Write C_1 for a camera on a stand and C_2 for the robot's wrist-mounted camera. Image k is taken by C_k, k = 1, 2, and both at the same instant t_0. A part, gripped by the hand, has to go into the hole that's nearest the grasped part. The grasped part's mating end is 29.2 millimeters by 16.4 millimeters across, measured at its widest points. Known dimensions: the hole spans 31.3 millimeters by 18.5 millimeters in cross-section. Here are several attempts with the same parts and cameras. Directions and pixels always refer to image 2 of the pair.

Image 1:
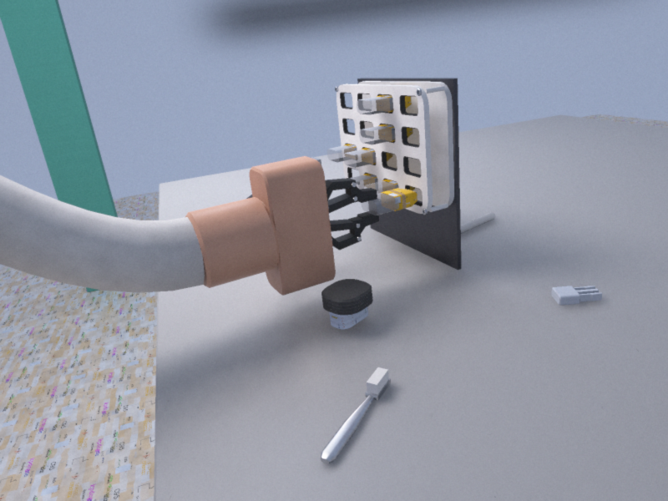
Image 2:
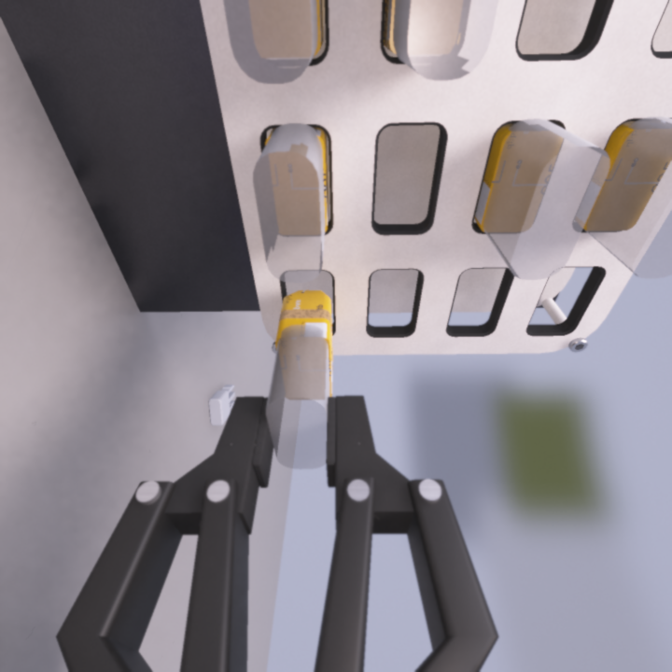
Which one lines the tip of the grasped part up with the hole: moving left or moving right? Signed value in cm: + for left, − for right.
0.07
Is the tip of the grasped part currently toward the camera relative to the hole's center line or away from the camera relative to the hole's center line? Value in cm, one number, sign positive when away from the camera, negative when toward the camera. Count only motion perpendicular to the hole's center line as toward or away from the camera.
0.01
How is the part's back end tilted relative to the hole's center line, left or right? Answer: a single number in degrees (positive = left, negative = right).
0
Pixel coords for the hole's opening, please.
(309,306)
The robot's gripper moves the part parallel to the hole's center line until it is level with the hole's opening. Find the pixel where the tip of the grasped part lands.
(311,307)

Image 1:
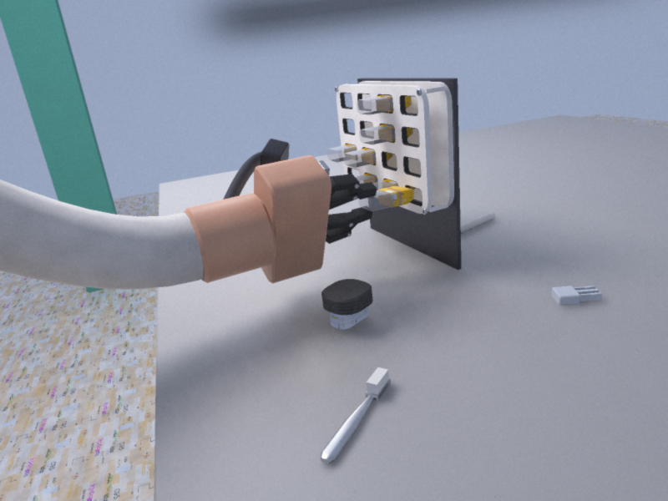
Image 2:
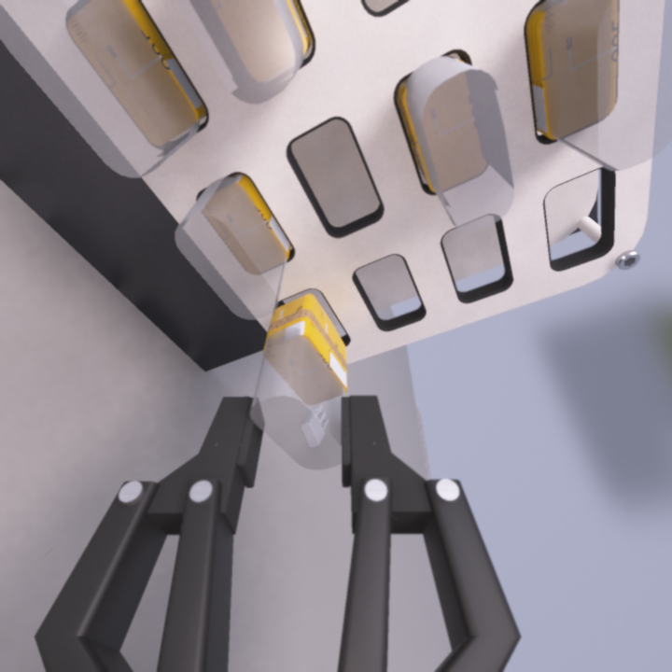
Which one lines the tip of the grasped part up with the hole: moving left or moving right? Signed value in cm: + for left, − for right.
-0.13
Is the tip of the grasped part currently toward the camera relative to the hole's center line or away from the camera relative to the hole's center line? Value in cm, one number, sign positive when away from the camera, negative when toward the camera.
-0.60
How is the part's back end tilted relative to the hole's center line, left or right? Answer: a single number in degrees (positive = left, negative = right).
0
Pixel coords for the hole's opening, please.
(314,325)
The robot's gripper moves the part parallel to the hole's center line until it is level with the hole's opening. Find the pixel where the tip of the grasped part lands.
(312,313)

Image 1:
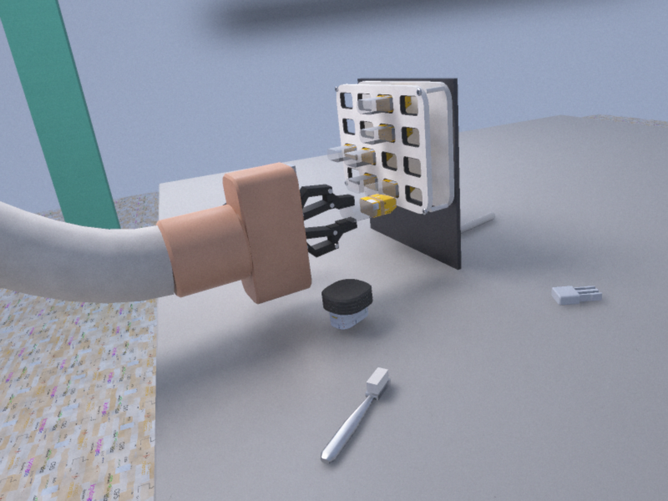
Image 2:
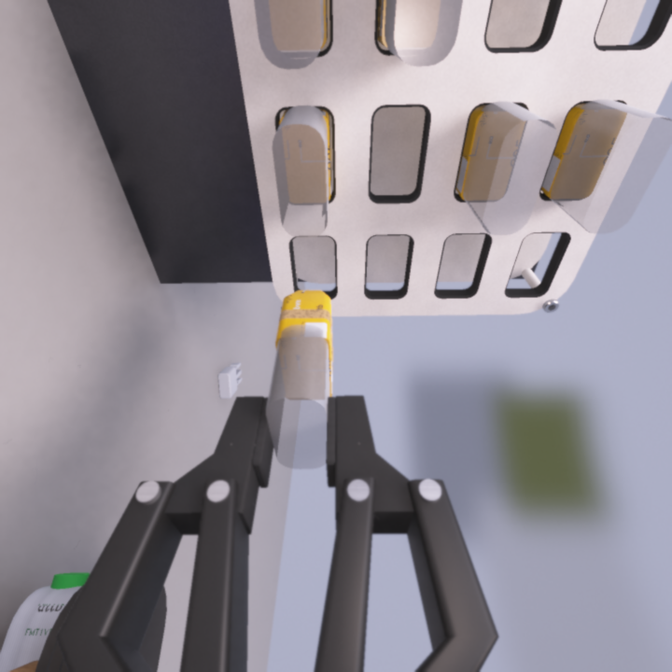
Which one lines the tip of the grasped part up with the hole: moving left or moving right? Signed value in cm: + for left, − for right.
0.00
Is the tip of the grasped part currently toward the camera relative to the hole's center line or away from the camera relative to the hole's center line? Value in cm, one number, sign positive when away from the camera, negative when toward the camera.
0.00
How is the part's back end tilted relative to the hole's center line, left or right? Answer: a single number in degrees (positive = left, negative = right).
0
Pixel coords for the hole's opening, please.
(314,270)
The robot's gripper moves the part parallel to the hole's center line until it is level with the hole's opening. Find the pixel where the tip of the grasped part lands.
(314,270)
